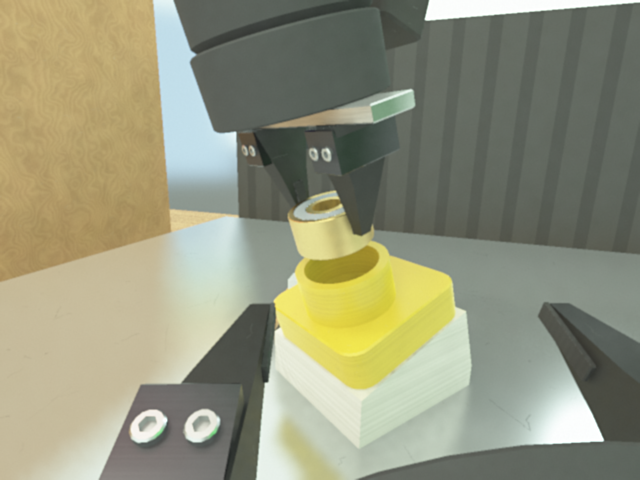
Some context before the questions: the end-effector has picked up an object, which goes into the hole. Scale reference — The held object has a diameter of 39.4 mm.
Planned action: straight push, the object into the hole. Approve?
Yes. It's lined up and straight, so guide it straight in.
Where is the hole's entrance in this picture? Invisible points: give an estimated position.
(341, 262)
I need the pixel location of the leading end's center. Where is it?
(335, 239)
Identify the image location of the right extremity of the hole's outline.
(378, 252)
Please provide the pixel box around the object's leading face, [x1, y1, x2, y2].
[298, 222, 373, 259]
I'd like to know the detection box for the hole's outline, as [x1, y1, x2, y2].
[303, 243, 379, 283]
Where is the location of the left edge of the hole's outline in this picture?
(303, 271)
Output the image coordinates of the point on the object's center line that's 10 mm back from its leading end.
(331, 222)
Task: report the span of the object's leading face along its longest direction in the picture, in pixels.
78
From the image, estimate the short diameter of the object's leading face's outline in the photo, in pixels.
32
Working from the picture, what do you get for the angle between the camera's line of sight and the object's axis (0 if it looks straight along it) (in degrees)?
65
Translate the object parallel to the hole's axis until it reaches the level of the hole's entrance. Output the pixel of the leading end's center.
(341, 262)
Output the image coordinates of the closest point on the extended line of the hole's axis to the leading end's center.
(335, 239)
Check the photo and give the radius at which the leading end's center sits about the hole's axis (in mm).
0.0
